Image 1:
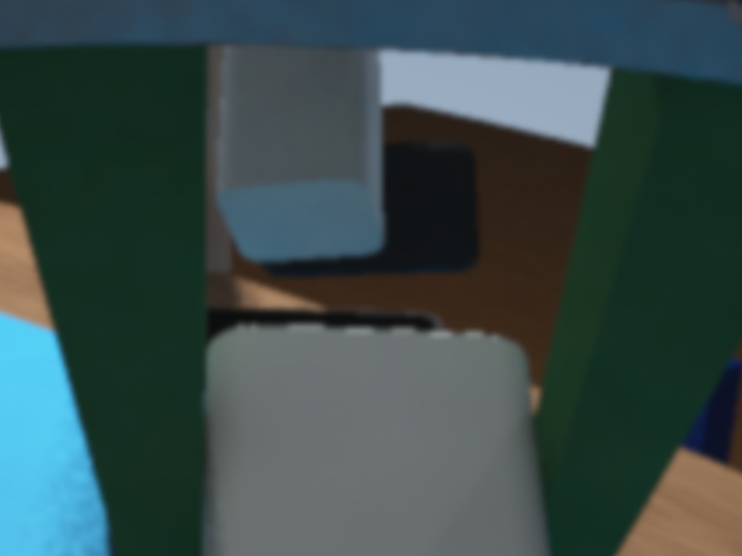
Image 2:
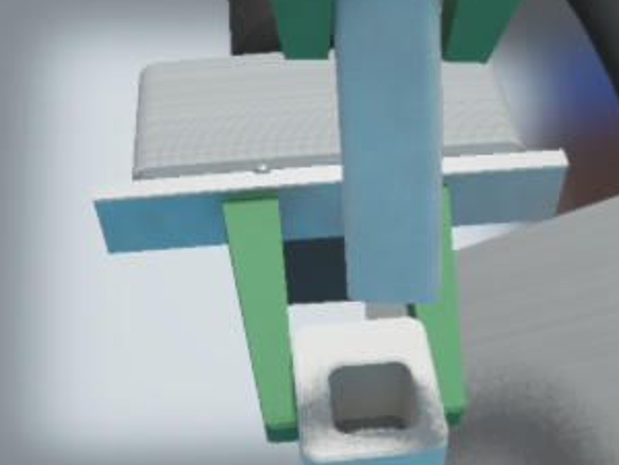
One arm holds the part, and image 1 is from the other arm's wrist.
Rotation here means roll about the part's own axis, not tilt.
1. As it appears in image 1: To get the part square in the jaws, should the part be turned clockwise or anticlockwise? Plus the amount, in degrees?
clockwise, 10 deg
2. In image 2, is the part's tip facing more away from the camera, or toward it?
away
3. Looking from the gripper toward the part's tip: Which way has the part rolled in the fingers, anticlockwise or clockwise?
clockwise
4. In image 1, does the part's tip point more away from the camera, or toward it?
toward
